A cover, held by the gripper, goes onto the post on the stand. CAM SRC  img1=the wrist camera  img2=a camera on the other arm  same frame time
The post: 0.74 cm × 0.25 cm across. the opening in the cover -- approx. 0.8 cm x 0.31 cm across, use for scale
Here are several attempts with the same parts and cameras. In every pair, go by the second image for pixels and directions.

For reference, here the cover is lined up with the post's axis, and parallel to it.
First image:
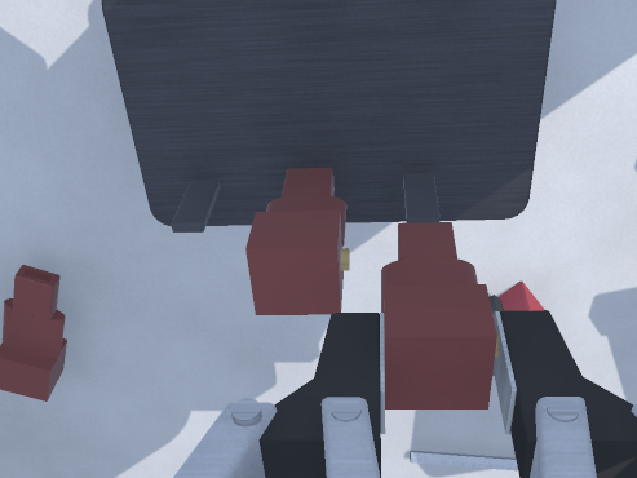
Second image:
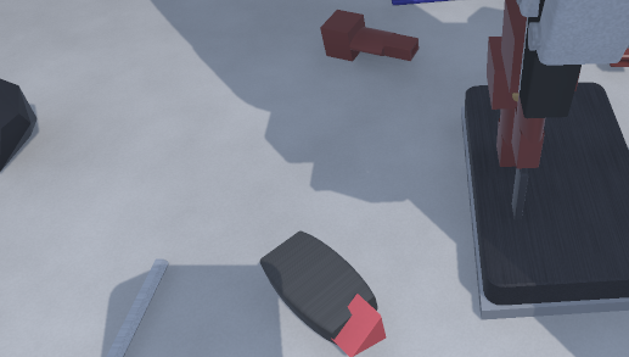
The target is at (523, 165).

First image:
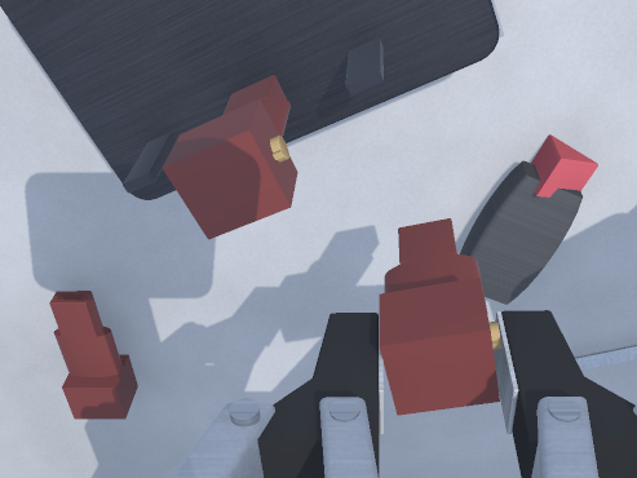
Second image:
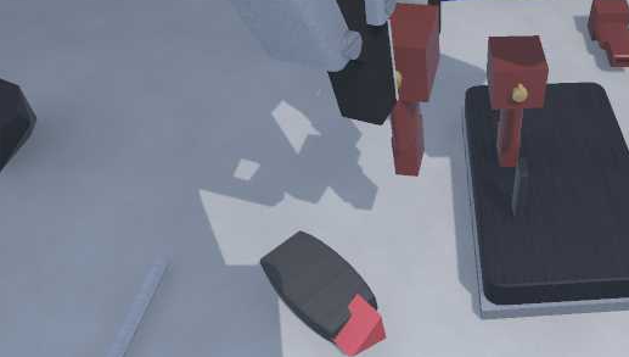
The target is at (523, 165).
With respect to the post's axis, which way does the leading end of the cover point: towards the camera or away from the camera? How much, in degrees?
0.0°

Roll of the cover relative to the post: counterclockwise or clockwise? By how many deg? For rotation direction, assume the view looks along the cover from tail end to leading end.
10.8° clockwise

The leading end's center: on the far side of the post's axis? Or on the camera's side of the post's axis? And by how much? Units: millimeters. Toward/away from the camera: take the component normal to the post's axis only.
3.5 mm to the camera's side
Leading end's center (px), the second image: (410, 161)
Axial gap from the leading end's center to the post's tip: 4.3 mm

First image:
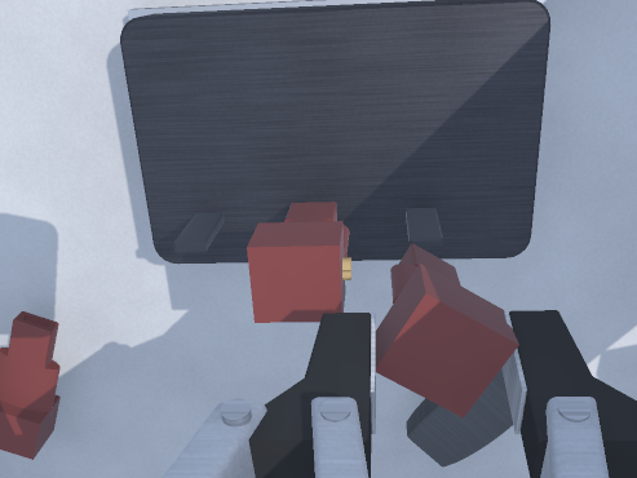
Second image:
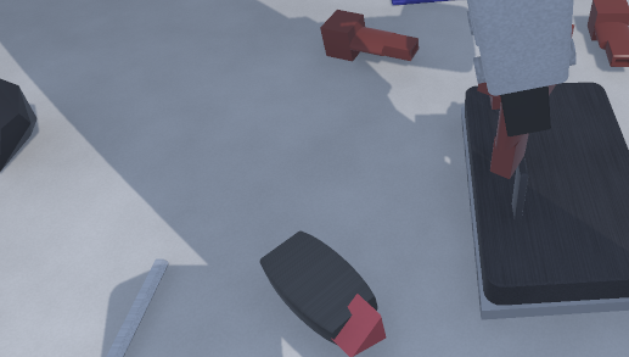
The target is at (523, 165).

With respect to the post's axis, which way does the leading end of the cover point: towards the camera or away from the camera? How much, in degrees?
0.2° away

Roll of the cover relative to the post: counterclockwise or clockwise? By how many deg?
31.3° clockwise

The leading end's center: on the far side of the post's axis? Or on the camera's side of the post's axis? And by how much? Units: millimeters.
1.1 mm to the camera's side
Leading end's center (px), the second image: (507, 163)
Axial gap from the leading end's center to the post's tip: 1.4 mm

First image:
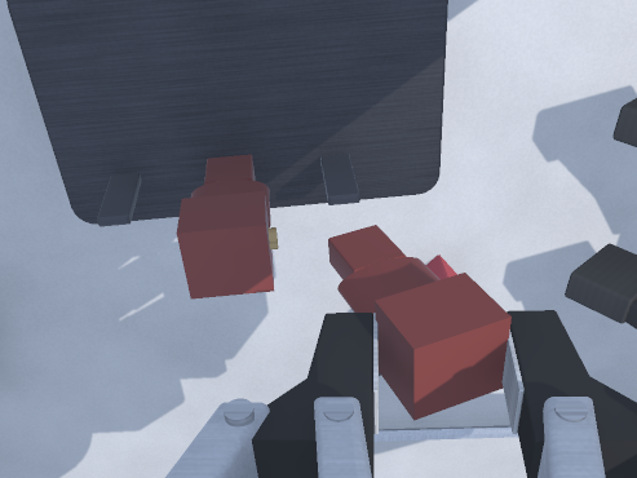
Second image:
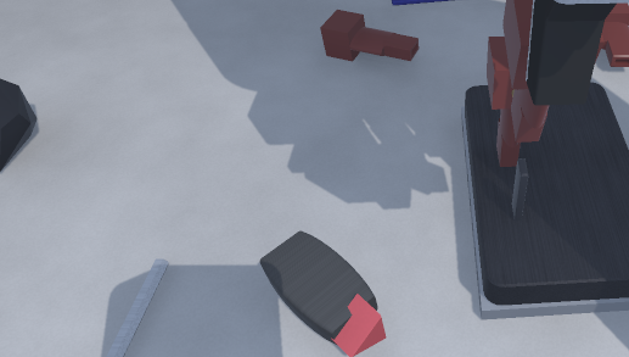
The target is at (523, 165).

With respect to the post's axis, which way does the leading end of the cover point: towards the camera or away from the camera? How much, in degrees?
16.9° away

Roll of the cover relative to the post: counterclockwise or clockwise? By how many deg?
1.3° counterclockwise

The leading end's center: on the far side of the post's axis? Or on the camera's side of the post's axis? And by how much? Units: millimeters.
0.4 mm to the camera's side
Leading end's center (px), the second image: (524, 124)
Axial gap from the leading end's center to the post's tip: 17.2 mm

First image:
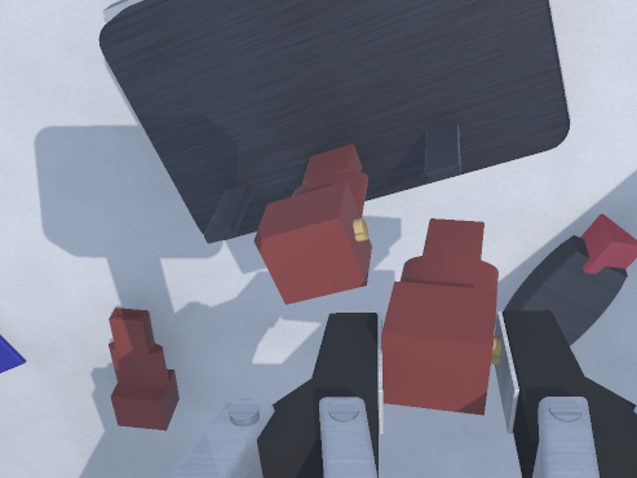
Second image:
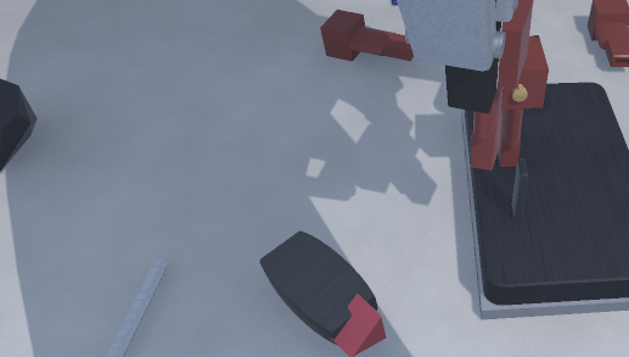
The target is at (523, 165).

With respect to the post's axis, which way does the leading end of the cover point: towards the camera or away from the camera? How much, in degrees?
5.6° towards

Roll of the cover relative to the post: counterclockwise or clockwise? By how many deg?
18.0° clockwise

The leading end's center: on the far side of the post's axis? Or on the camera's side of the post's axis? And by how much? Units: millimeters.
2.1 mm to the camera's side
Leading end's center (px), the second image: (484, 157)
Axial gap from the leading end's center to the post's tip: 4.3 mm

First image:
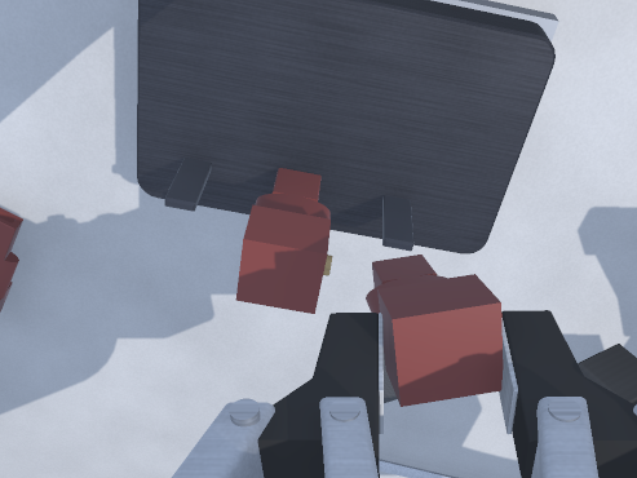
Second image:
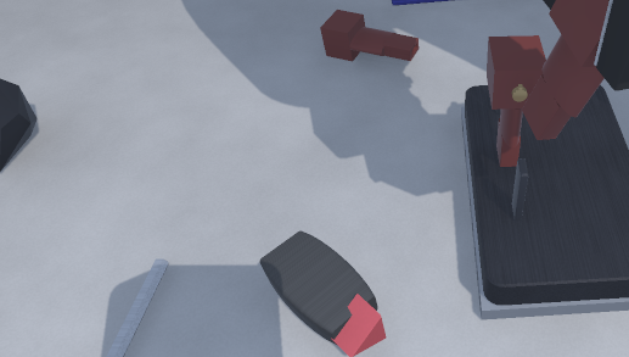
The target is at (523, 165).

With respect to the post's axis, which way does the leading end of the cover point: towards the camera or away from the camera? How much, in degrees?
1.3° away

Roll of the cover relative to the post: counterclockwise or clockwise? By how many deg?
17.1° counterclockwise

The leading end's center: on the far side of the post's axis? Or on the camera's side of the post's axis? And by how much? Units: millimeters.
1.8 mm to the far side
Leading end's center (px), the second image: (538, 124)
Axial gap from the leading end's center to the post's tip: 15.9 mm
